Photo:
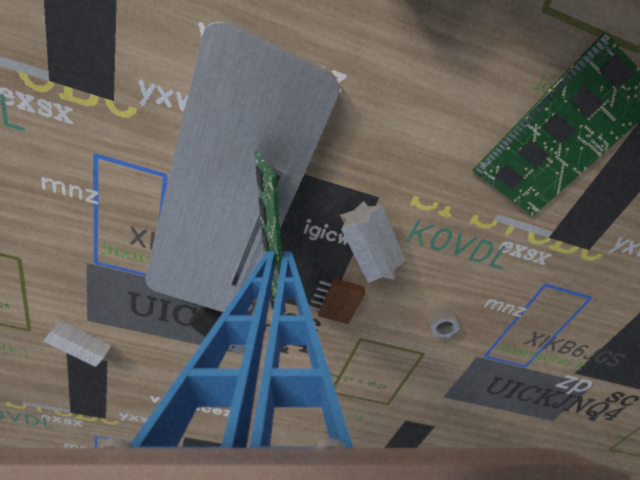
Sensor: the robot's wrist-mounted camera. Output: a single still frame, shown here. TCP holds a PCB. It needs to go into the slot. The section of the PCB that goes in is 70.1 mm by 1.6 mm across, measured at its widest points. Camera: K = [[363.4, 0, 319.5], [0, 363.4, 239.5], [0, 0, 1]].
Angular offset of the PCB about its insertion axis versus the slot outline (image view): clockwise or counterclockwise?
counterclockwise

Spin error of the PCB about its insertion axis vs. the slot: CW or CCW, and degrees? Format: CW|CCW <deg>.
CCW 24

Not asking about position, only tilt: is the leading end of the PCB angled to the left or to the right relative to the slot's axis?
Left

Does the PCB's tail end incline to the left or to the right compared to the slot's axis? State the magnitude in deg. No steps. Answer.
14 degrees right

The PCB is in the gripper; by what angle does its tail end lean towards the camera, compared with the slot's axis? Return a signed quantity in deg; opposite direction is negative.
12

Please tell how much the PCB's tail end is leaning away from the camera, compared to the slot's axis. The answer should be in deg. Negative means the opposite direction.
-12

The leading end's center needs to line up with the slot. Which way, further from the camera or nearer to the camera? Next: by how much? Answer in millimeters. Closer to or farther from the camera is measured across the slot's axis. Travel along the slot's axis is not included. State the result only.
12 mm further

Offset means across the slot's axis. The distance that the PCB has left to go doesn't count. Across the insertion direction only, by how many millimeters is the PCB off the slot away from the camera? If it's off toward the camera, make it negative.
-12 mm
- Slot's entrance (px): (253, 235)
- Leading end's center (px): (262, 224)
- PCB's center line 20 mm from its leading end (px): (269, 242)
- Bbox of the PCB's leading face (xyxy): [253, 153, 269, 285]
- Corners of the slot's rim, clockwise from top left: (275, 174), (280, 176), (236, 286), (231, 284)
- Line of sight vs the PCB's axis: 24 degrees
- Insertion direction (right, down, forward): [0.00, -0.53, 0.85]
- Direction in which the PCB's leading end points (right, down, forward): [-0.29, -0.41, 0.86]
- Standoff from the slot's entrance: 7 mm
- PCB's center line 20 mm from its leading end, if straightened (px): (256, 248)
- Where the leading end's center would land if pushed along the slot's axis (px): (264, 217)
